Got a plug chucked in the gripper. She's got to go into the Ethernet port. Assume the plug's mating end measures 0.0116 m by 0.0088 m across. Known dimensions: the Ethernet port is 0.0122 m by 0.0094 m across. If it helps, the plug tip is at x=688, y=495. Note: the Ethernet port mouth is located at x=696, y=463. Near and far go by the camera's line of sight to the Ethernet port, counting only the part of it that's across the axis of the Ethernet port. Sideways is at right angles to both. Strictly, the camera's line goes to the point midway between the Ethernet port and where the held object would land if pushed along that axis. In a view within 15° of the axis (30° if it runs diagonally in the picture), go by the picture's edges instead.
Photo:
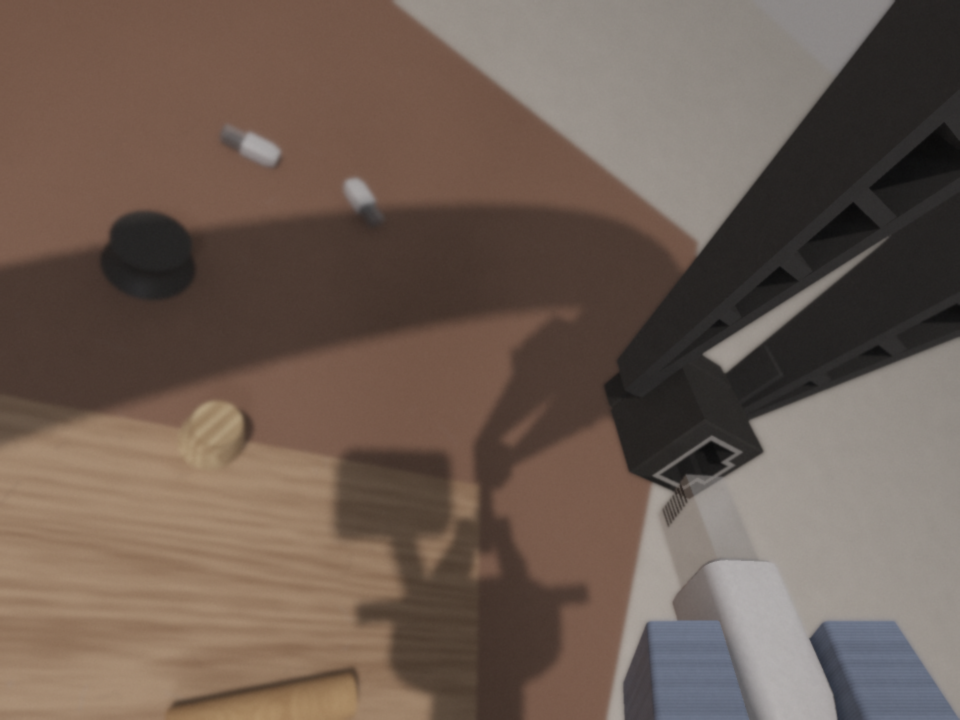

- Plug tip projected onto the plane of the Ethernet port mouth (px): x=670, y=445

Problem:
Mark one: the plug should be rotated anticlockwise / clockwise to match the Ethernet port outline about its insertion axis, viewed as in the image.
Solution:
clockwise

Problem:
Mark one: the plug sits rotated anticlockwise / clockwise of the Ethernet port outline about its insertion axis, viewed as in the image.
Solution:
anticlockwise
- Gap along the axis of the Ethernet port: 10 mm
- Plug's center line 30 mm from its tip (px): x=761, y=692
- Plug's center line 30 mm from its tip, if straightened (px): x=761, y=692

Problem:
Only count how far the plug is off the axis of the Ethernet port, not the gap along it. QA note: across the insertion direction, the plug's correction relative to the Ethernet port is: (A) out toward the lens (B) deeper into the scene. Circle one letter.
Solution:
B

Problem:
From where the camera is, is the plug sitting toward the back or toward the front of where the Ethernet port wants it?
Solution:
front

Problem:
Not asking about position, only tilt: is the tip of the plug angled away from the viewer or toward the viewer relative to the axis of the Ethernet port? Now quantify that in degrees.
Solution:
0.0°
